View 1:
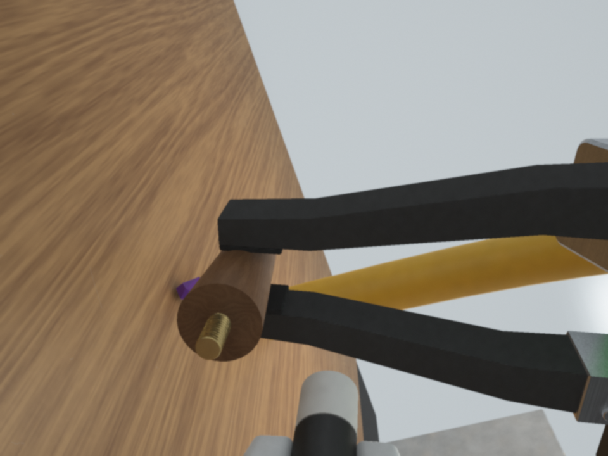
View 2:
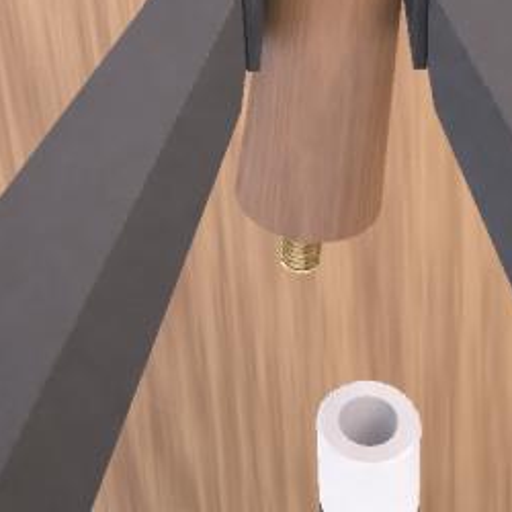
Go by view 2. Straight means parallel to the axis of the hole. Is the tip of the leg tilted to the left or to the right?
The tip is tilted to the left.
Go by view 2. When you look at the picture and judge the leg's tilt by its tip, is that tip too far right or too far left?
The tip is too far left.
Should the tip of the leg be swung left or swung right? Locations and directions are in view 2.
It should be swung right.
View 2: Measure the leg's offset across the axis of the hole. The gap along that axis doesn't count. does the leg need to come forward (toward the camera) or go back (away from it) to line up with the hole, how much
forward, 27.3 mm
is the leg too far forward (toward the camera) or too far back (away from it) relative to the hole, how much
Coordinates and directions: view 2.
too far back, 27.3 mm
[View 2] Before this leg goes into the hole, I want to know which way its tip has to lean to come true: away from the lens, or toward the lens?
Away from the lens
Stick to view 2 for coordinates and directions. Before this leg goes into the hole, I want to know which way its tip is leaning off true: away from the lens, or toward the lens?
Toward the lens
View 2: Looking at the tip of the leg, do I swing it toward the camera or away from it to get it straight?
Away
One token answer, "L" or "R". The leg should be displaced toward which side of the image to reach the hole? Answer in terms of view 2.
R
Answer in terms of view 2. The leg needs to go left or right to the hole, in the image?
Right
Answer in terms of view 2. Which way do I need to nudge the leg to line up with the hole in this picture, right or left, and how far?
Right, 8.6 mm
